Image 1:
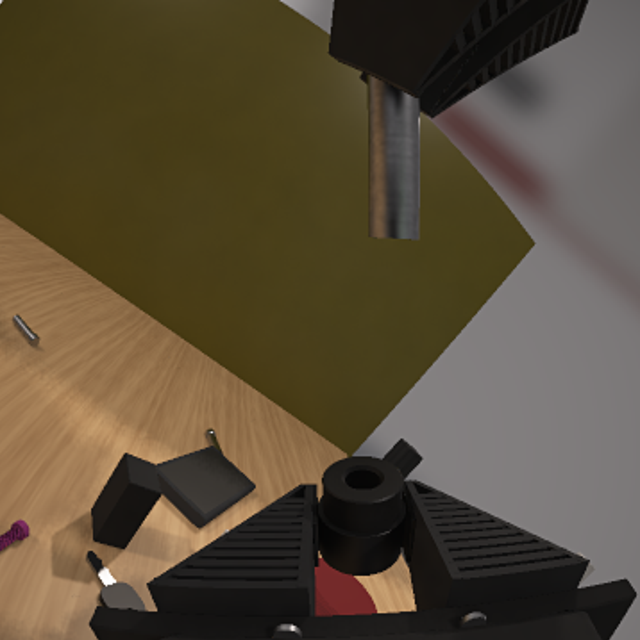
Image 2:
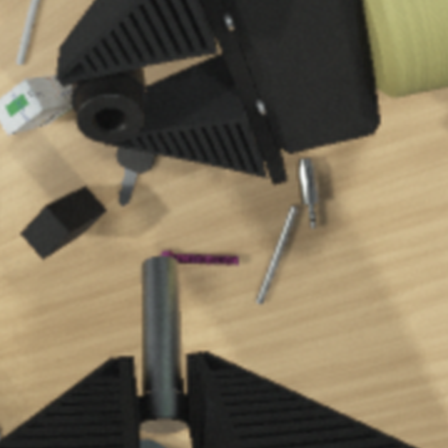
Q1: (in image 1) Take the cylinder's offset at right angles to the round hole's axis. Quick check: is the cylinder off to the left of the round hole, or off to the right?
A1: It's off to the right.

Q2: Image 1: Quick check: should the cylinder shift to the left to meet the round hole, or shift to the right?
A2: It should shift to the left.

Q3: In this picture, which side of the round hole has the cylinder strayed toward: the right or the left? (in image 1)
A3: It has strayed toward the right.

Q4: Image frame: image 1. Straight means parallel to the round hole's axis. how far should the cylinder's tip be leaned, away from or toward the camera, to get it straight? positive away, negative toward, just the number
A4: +3°

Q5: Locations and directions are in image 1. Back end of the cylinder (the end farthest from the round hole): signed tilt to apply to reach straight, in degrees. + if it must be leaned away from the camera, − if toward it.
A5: -3°

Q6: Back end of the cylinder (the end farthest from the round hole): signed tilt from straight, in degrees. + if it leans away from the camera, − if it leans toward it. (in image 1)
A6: 3°

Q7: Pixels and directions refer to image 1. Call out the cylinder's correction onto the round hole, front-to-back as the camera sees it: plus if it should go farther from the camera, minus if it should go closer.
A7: +11.5 mm

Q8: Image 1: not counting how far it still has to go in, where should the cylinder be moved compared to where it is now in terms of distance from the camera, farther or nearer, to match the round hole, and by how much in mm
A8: farther, 11.5 mm
